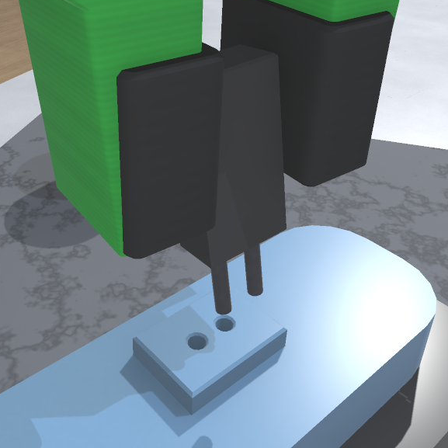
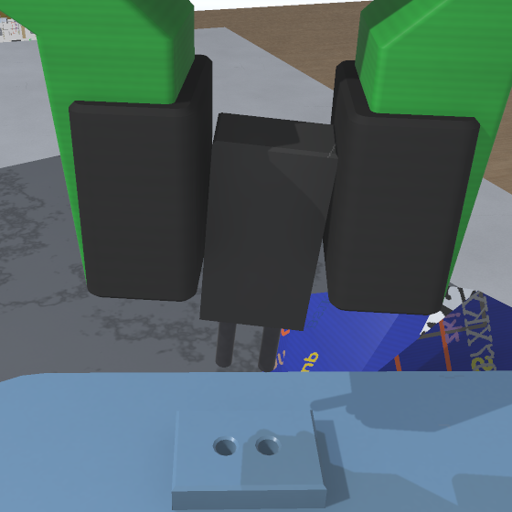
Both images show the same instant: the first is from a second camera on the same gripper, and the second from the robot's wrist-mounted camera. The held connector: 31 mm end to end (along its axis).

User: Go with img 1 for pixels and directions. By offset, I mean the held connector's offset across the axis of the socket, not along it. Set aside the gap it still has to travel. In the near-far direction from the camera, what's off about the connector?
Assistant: It's too near the camera.

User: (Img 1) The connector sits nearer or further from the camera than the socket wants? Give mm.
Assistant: Nearer, 3 mm.

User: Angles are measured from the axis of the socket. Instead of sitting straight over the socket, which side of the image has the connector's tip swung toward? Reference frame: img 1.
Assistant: Right

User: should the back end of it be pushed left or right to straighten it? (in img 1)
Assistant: right

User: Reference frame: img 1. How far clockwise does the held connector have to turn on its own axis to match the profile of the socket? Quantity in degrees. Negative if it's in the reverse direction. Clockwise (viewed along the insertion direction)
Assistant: -6

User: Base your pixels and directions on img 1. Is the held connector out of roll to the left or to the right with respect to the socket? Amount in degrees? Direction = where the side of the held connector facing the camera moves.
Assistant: Left, 6 deg

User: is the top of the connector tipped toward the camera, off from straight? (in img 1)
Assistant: no

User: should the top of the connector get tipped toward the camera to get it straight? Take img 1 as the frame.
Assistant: yes

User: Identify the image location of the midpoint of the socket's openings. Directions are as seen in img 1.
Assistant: (210, 331)

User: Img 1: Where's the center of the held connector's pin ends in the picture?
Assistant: (239, 299)

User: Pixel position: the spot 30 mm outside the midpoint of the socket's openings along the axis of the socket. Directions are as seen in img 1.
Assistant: (220, 137)

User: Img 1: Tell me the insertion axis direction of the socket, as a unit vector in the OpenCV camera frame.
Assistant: [-0.02, 0.87, 0.49]

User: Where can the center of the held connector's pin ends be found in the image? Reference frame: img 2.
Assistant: (244, 363)

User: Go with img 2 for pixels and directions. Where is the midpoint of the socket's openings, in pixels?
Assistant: (247, 445)

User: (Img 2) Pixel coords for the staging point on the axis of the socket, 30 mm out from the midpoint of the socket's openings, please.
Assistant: (256, 225)

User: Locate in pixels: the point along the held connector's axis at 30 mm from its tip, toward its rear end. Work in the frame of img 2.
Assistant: (275, 141)

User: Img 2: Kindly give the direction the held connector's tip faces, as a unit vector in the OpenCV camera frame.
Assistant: [-0.08, 0.79, 0.60]

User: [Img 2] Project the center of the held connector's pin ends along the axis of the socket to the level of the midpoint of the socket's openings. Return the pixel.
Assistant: (242, 418)

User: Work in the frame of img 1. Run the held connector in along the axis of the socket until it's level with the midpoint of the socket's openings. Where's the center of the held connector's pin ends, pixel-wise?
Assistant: (235, 350)
